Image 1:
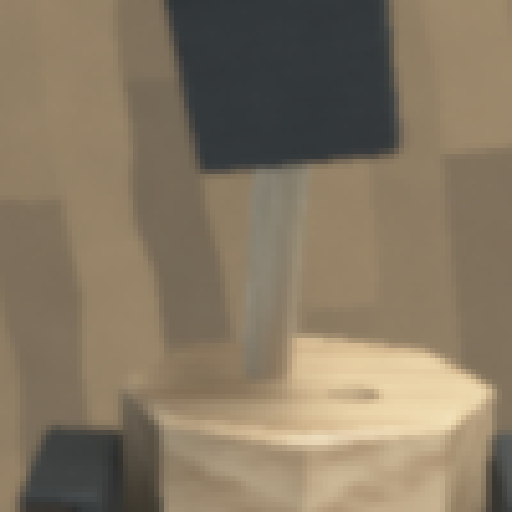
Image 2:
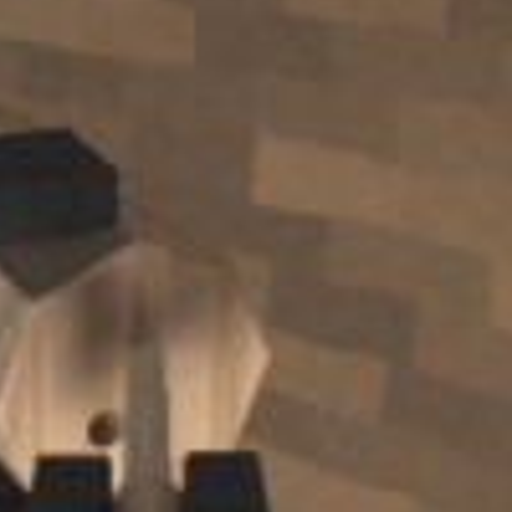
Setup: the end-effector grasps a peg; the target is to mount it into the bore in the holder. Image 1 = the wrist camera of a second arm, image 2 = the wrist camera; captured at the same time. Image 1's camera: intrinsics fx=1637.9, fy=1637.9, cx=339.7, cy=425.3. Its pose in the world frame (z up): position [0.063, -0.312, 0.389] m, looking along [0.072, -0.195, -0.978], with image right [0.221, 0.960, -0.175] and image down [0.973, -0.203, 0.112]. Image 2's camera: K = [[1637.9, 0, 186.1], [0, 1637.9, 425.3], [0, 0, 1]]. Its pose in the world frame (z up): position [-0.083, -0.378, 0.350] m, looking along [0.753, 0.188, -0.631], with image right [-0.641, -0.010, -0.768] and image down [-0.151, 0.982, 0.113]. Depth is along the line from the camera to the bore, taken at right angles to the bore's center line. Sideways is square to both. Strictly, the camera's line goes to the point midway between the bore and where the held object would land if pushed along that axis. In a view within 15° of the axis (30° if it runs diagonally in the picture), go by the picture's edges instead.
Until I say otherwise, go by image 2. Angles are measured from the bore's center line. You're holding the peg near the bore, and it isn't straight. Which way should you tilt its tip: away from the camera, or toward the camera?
toward

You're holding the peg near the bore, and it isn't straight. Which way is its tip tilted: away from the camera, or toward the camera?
away
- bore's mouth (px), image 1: (354, 394)
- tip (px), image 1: (267, 370)
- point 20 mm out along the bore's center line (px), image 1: (359, 188)
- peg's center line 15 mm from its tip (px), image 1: (275, 249)
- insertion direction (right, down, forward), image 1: [-0.02, 0.95, 0.30]
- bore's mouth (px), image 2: (105, 429)
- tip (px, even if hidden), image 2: (145, 361)
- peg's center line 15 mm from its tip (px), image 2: (146, 428)
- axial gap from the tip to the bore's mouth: 1 mm
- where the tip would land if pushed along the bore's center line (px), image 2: (141, 357)
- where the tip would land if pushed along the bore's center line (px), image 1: (267, 379)

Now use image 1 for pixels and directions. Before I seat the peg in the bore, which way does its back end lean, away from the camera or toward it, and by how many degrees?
Toward the camera, by 26 degrees.

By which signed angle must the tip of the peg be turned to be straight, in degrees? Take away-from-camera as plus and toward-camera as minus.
-26°
